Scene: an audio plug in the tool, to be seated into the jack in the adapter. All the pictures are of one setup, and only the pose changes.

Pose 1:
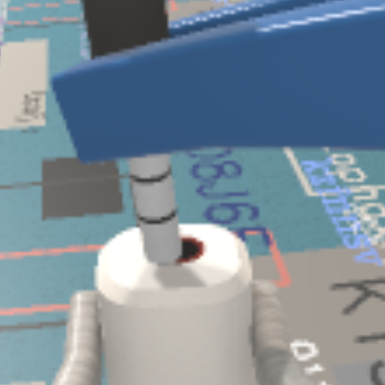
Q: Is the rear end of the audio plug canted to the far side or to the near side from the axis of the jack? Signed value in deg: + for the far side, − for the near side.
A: -5
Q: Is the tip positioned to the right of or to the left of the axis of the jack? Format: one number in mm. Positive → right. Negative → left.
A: -2.6
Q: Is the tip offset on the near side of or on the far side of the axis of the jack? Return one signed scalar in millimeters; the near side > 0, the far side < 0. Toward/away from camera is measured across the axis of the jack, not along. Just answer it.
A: 4.6
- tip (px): (164, 257)
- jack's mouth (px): (179, 249)

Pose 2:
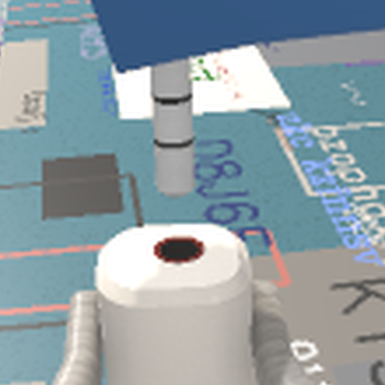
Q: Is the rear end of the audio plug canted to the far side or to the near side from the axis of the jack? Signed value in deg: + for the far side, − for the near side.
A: 0
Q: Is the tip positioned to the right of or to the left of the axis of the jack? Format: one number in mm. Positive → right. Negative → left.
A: -0.1
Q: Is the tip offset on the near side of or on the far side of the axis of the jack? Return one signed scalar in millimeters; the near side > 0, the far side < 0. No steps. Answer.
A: -0.1
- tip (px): (176, 191)
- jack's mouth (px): (179, 249)

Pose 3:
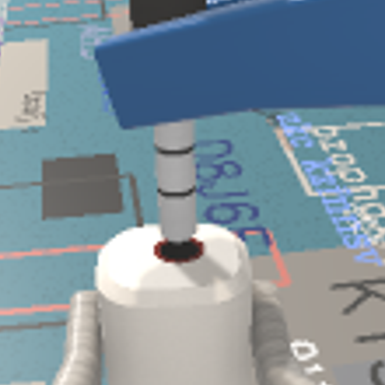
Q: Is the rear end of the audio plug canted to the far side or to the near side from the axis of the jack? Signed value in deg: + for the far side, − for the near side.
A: 0
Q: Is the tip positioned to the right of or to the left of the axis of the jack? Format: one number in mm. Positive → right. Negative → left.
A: 0.0
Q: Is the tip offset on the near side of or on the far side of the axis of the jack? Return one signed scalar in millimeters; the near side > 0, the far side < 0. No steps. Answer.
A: 0.0
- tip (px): (178, 236)
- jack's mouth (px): (179, 249)
